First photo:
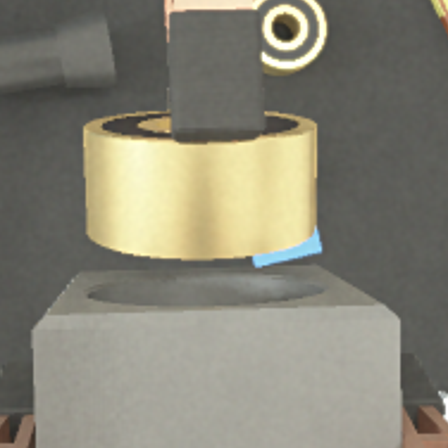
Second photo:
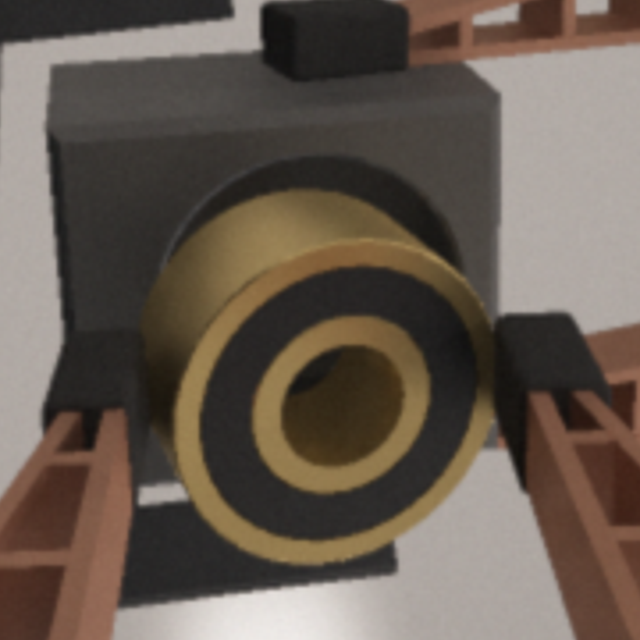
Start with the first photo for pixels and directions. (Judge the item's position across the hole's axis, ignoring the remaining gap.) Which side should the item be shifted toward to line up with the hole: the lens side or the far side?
the lens side
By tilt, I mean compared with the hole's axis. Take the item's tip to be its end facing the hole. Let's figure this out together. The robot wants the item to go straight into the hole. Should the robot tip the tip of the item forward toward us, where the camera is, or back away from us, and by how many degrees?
Forward toward us, 11 degrees.
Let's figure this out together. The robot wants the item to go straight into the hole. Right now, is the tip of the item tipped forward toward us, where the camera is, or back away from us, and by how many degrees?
Back away from us, 11 degrees.
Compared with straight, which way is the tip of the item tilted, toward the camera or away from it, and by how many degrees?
Away from the camera, 11°
